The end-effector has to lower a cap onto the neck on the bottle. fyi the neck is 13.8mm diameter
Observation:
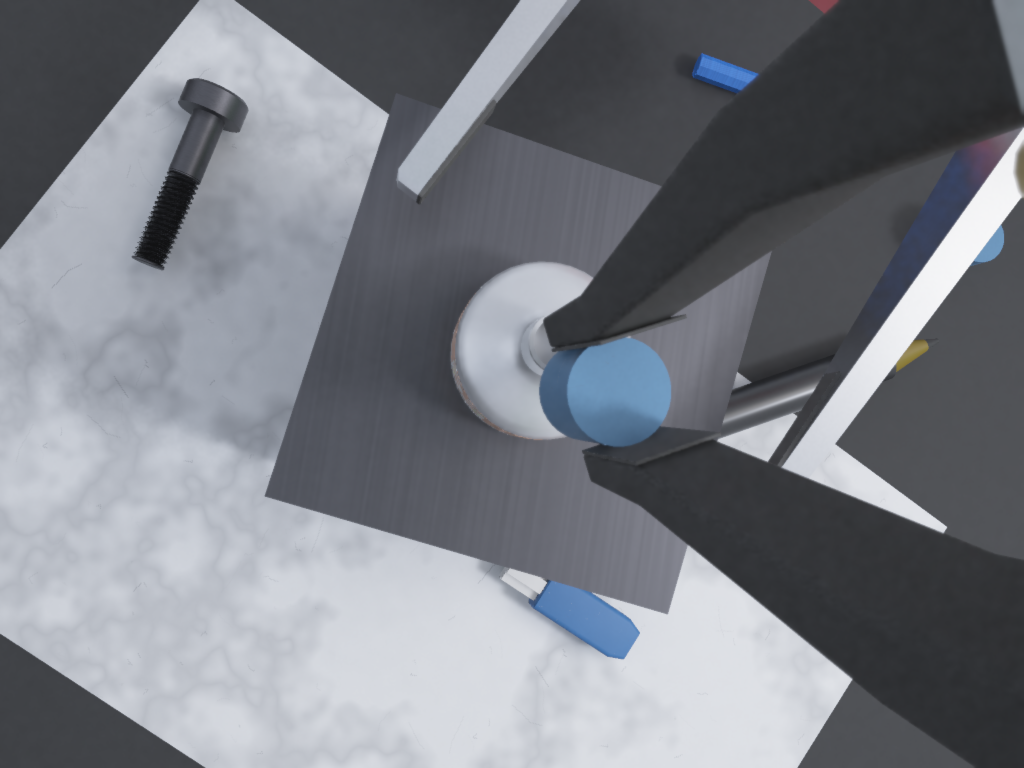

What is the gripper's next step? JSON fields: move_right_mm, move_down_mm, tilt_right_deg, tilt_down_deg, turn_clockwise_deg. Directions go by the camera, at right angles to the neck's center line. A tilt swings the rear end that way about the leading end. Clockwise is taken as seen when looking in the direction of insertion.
{"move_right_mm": -3.2, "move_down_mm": -10.9, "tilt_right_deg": -5, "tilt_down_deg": -2, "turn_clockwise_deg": 0}
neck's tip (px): (559, 343)
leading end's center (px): (586, 391)
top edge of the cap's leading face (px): (586, 342)
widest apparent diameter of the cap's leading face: 98 px
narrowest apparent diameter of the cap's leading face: 93 px
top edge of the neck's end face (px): (559, 311)
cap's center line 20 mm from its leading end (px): (619, 391)
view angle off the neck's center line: 12°
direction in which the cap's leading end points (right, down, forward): [-0.23, 0.01, 0.97]
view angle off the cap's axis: 18°

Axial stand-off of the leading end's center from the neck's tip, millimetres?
Unclear from nearly end-on: probably 2 to 23 mm. A side view would settle it.
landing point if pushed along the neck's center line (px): (574, 393)
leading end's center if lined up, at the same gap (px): (570, 337)
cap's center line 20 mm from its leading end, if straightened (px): (609, 387)
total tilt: 6°
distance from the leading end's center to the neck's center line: 11 mm
